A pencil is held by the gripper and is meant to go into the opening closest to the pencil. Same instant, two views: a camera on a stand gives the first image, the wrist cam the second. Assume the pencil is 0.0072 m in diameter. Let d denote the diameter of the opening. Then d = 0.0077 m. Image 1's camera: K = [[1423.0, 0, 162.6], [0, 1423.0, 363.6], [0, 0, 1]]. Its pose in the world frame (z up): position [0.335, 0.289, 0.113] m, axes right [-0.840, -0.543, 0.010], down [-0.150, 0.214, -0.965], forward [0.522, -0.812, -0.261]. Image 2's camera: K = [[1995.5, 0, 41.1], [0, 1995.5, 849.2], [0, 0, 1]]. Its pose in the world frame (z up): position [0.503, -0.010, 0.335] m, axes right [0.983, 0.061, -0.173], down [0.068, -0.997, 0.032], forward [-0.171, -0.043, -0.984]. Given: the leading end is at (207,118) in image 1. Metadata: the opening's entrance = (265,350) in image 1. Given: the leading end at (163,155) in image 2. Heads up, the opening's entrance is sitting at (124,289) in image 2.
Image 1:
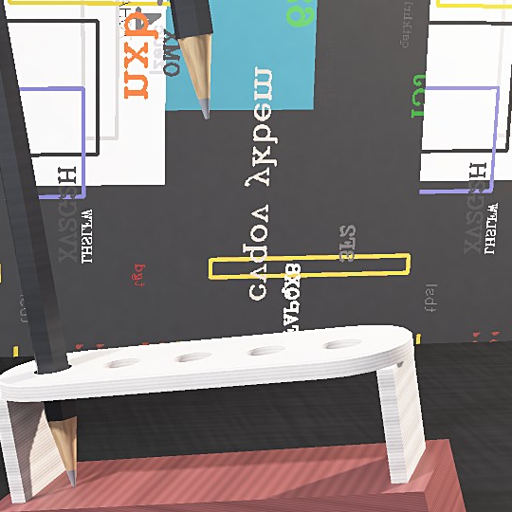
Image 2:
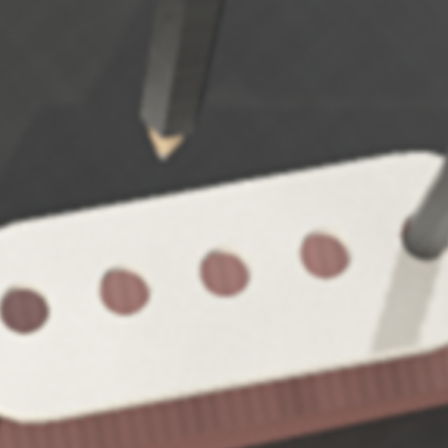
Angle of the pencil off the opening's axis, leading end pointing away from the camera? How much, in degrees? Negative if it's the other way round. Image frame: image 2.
0
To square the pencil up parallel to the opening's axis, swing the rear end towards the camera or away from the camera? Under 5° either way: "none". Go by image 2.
none
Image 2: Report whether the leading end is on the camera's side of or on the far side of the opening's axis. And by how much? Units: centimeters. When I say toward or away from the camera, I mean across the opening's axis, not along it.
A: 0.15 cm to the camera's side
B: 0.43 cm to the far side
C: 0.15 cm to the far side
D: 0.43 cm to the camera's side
B
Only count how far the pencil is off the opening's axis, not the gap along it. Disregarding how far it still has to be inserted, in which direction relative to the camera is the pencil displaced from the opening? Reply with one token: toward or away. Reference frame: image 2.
away
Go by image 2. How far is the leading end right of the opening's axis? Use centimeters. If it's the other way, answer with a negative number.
0.20
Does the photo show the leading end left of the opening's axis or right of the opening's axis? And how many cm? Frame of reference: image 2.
0.20 cm right
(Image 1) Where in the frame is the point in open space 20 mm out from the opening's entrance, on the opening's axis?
(249,247)
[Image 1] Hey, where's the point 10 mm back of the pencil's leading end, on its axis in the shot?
(198,63)
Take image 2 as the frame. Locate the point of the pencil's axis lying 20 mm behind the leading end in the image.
(174,93)
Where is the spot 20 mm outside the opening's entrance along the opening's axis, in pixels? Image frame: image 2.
(131,248)
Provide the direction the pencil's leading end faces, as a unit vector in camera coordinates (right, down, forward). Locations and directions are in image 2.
[0.00, 0.00, 1.00]
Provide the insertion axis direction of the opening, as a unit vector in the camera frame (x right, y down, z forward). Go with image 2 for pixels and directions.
[0.00, 0.00, 1.00]
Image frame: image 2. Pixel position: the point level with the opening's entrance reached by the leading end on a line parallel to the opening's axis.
(143,262)
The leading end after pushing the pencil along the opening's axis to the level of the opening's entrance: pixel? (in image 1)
(243,356)
